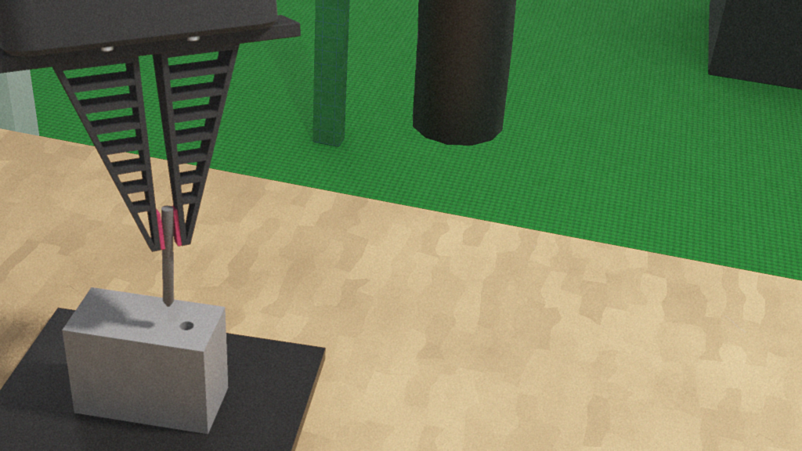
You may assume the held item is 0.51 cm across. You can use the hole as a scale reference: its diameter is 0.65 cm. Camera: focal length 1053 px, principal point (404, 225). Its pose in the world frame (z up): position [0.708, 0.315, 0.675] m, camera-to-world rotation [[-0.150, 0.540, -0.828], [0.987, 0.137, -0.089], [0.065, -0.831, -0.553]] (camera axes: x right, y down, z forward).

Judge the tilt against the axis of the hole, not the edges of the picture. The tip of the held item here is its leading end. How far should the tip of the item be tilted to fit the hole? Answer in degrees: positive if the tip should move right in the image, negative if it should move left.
+3°
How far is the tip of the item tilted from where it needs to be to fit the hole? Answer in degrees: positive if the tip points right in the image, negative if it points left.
-3°
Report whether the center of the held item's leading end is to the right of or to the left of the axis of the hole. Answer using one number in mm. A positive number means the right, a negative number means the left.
-7.5
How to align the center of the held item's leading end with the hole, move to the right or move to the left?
right
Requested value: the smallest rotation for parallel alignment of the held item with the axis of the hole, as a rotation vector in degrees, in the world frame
[2, 3, 0]
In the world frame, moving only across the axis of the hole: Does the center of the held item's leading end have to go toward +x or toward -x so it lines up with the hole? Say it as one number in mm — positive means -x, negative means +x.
+2.3
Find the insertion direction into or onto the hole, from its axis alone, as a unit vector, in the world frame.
[0.00, 0.00, -1.00]
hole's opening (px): (186, 325)
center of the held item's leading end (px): (168, 306)
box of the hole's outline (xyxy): [179, 321, 193, 330]
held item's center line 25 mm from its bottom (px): (167, 259)
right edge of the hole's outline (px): (193, 325)
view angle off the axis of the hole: 51°
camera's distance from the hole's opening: 49.7 cm
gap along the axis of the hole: 12.0 mm
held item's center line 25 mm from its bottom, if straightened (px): (165, 261)
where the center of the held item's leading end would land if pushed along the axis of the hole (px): (170, 326)
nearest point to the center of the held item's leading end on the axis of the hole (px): (185, 305)
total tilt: 4°
